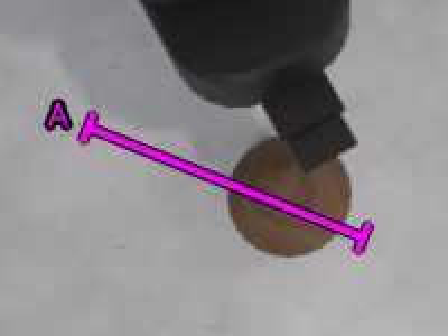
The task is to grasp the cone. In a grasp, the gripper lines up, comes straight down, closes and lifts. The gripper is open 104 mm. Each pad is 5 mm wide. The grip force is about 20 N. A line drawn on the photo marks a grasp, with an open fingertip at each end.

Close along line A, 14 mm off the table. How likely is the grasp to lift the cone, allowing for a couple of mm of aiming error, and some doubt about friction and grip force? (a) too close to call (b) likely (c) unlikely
c
